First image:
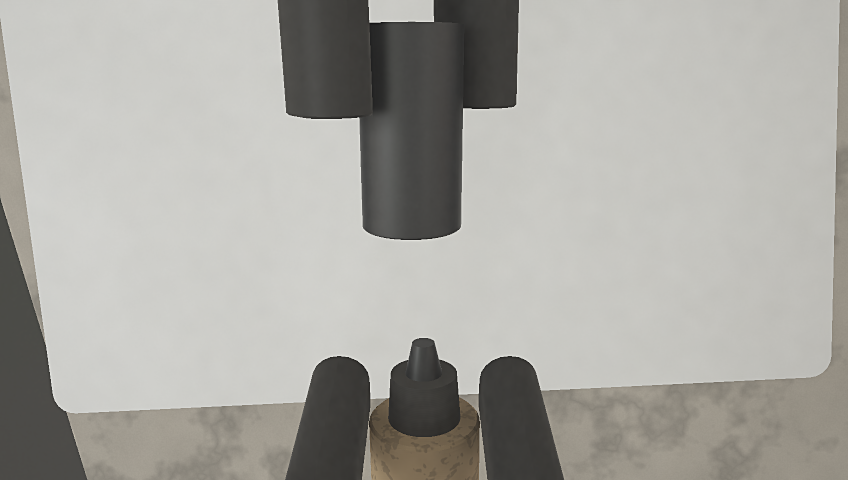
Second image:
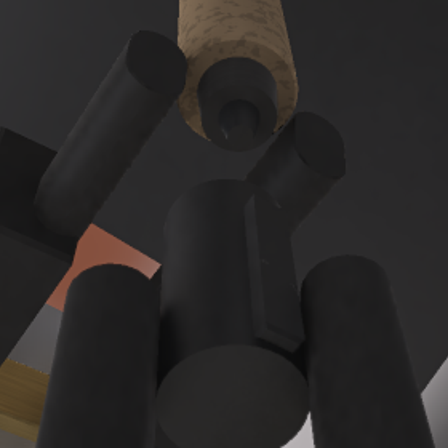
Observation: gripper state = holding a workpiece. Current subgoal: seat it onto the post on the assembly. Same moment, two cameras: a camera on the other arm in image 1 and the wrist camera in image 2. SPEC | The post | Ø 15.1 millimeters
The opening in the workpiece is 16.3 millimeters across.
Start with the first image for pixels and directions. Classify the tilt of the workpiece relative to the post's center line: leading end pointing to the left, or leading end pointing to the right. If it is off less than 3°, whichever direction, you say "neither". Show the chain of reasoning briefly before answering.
Leading end at (412, 226)
30 mm back along its center line: (410, 57)
If it were straight, that would be at (409, 57)
The difference has a component of 1.7 px to the right
At about 5.81 px/mm, that's 1.7 / 5.81 = 0.3 mm
Its rear end leans asin(0.3 / 30) = 1° that way, so its leading end points to the left
=> neither
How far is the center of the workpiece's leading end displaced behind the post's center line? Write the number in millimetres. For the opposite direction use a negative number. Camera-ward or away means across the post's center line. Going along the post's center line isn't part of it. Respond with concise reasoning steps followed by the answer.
The first image: leading end at (412, 226), post at (423, 342)
The second image: leading end at (225, 229), post at (240, 136)
Let g be the gap along the axis, d the offset away from the first image's camera, and s the offset to the right in the first image
s ≈ -1.9 mm
In the first image it looks 21.2 mm out along the axis: 0.91 g + 0.42 d = 21.2
In the second image it looks 13.6 mm out along the axis: 0.48 g - 0.73 d + 0.49 s = 13.6
Solving: g = 24.9 mm, d = -3.5 mm
=> -3.5
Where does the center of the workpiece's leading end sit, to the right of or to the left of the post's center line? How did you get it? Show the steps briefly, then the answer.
Leading end at (412, 226), post at (423, 342)
Gap along the axis ≈ 25.0 mm
Pushed straight on, it lands at (414, 350)
Its miss has a component of 9.4 px to the left
Scale that way ≈ 5.03 px/mm
Offset = 9.4 / 5.03 = 1.9 mm
=> left
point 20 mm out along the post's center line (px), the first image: (422, 247)
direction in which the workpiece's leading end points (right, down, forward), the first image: [0.00, 0.96, 0.28]
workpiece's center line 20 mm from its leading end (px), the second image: (229, 318)
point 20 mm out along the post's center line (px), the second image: (245, 199)
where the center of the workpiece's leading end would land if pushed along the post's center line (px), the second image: (221, 147)
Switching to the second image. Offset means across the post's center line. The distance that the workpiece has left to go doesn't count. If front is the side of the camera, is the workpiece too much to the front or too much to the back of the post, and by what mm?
Too much to the back, 1.8 mm.
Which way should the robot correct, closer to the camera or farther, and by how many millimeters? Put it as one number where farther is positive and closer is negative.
-1.8 mm
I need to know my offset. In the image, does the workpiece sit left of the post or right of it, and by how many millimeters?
Left of it, 3.4 mm
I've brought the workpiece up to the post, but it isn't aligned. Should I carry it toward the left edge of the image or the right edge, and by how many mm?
The right edge, 3.4 mm
